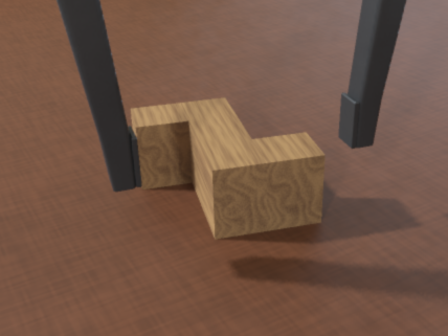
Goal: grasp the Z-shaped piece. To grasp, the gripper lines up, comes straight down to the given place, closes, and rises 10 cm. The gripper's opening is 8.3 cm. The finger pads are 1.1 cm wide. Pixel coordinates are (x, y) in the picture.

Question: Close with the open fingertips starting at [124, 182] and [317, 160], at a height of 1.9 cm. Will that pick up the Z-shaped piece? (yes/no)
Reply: yes
